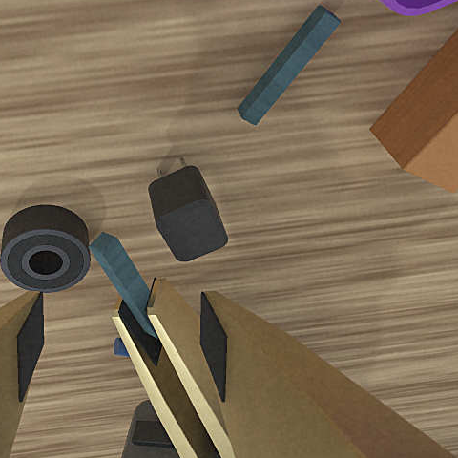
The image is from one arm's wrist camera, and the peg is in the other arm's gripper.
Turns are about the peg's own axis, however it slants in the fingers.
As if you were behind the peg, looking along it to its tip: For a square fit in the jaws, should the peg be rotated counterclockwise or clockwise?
Clockwise
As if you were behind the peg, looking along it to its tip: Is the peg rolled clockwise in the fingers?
No
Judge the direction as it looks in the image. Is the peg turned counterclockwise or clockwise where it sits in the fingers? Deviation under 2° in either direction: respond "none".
Clockwise
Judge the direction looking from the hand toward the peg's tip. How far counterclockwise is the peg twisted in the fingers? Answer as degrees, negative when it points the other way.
28
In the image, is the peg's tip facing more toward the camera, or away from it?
Toward
